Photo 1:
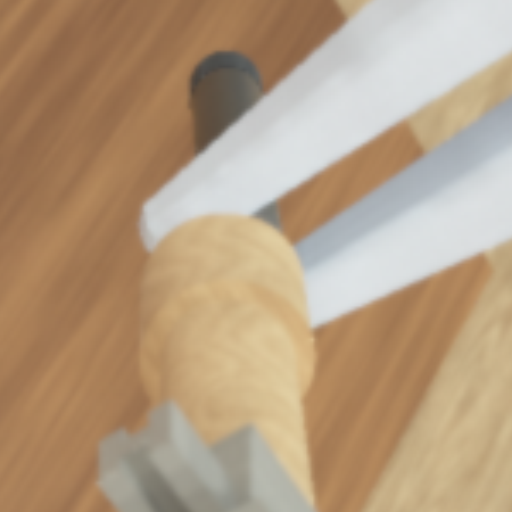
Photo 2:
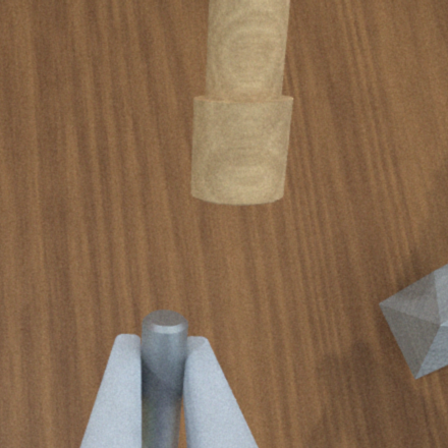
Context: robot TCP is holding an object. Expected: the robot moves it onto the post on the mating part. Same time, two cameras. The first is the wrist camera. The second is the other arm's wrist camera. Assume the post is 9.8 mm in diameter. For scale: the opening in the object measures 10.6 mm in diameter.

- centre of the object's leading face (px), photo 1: (222, 289)
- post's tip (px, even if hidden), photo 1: (250, 290)
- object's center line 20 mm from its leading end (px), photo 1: (228, 375)
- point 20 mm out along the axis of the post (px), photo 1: (258, 357)
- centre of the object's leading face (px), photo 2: (236, 194)
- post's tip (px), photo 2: (165, 317)
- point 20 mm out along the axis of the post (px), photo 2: (171, 228)
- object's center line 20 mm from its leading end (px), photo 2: (243, 80)
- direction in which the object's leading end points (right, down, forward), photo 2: [0.02, 0.91, 0.42]
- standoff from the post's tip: 27.9 mm
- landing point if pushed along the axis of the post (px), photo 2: (221, 324)
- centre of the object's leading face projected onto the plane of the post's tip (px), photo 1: (214, 201)

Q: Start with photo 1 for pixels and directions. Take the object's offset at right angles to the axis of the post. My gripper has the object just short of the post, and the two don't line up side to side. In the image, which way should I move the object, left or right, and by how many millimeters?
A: Right, 3.1 mm

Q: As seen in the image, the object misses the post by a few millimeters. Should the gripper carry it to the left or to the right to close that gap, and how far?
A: To the right, 3.1 mm

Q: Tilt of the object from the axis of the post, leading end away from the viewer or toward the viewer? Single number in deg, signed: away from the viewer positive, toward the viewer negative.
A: -3

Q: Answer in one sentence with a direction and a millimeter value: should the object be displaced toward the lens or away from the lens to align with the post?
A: It should be displaced 11.4 mm away from the lens.

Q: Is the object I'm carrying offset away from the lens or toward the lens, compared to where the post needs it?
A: It's offset toward the lens.
